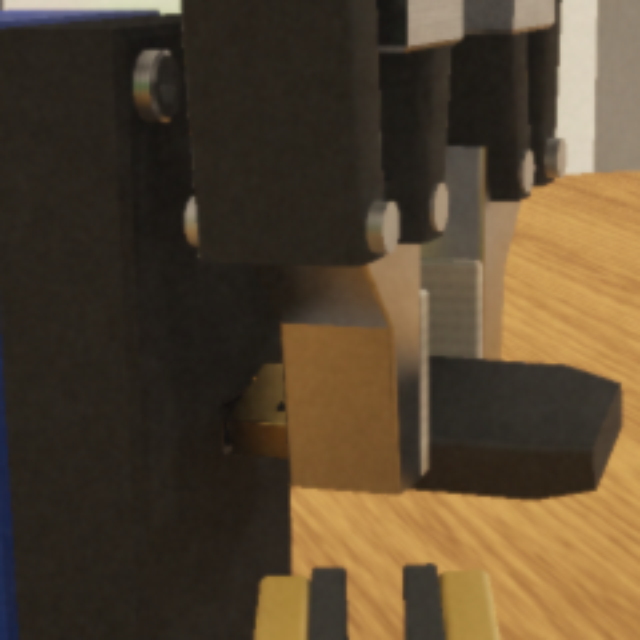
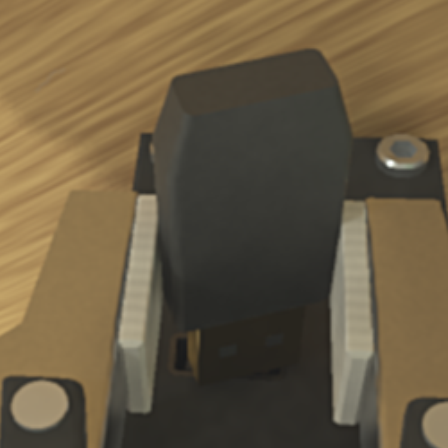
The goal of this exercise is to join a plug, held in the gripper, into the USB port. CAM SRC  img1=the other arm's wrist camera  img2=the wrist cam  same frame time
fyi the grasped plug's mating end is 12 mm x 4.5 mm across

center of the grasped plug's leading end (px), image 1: (247, 407)
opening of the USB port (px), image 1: (245, 414)
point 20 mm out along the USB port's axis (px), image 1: (420, 425)
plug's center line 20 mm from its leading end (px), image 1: (424, 421)
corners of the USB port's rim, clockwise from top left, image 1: (222, 404), (265, 382), (266, 423), (224, 448)
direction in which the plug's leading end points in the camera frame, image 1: [-0.94, -0.10, 0.33]
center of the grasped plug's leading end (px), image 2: (243, 360)
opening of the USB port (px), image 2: (227, 356)
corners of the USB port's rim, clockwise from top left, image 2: (176, 337), (280, 342), (280, 375), (173, 370)
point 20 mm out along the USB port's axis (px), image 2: (229, 240)
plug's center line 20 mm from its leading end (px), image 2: (247, 241)
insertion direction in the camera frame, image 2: [0.07, 0.63, 0.78]
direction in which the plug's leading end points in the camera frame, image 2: [0.07, 0.64, 0.77]
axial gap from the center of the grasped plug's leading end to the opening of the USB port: 1.0 mm
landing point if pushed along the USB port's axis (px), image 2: (243, 365)
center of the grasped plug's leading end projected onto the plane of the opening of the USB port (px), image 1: (238, 407)
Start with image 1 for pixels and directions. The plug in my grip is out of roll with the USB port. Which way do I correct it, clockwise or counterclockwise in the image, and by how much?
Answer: Clockwise, by 20°.
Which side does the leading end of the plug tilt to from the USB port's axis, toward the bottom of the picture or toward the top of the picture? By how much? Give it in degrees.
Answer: 1° up
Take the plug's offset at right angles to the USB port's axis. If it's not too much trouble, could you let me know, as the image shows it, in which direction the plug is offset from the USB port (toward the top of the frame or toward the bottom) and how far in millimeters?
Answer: Toward the top of the frame, 0.7 mm
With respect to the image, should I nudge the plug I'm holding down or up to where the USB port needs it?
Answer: down
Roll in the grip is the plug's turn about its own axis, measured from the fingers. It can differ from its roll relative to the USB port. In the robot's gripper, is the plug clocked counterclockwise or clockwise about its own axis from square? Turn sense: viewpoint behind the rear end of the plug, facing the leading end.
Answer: counterclockwise
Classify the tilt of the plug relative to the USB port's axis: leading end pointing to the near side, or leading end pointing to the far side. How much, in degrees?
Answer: 0°
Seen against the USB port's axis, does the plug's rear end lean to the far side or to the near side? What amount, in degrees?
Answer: 0°
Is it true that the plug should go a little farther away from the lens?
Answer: Yes
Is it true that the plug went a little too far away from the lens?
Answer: No
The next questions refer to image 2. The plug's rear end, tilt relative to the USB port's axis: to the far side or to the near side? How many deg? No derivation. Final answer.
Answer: 1° to the far side
